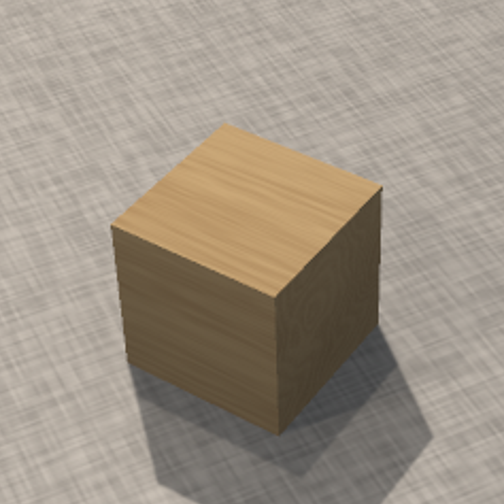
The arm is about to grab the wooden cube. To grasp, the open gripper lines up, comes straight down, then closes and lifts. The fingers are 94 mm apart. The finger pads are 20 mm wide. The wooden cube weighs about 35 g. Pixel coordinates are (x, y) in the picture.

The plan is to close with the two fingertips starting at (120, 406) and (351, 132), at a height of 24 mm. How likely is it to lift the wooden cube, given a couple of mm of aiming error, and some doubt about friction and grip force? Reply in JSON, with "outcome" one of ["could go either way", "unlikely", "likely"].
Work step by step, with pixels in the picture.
Way in: clear.
The fingers overlap it by 15 mm from their tips.
Width at the pads: 39 mm
Once gripped, the pads press on it head-on.
Weight: about 35 g
Center of mass: (251, 276), 1 mm horizontally from the middle of where it's gripped
The pads can hold that.
Answer: {"outcome": "likely"}
